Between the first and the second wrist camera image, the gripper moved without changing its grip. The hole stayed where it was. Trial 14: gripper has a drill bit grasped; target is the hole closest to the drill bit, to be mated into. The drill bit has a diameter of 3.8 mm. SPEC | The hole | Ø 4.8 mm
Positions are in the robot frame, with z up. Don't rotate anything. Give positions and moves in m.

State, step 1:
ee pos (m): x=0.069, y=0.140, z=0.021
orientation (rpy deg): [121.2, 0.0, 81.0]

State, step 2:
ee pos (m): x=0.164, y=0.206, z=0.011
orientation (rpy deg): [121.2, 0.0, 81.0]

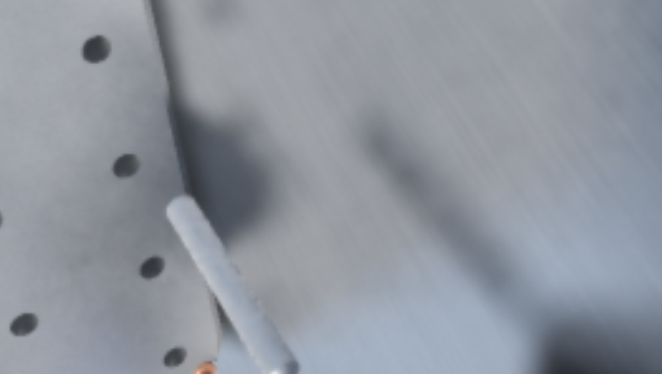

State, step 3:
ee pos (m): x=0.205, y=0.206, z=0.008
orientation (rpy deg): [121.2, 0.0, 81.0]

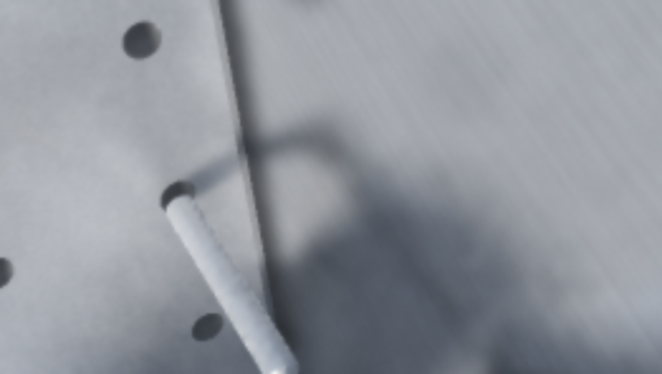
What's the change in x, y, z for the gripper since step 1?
x=0.136, y=0.066, z=-0.013
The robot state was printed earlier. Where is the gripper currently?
x=0.205, y=0.206, z=0.008
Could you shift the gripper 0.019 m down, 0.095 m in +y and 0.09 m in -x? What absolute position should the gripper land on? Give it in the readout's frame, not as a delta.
x=0.115, y=0.301, z=-0.011
